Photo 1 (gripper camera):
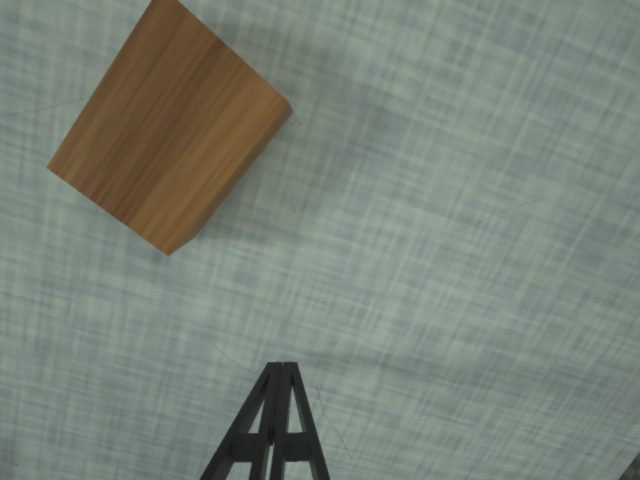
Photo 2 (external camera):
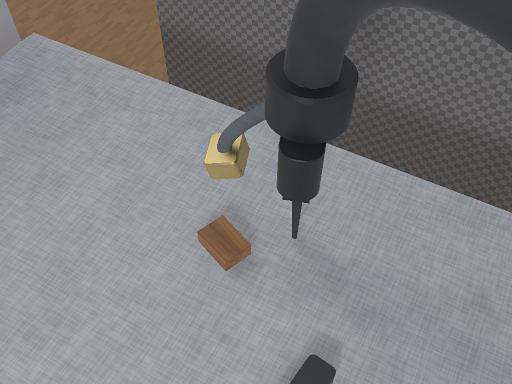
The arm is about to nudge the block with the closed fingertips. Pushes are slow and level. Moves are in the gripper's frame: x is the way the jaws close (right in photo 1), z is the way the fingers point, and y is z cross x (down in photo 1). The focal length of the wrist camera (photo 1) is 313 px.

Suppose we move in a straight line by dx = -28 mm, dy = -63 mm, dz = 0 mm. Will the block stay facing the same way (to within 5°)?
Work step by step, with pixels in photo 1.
The push goes from (282, 368) to (175, 174).
In photo 1, it goes mostly up.
The center of mass is at (181, 137).
The push's line passes left of the center of mass.
Pushing up, left of the center of mass, turns it clockwise.
Answer: No.
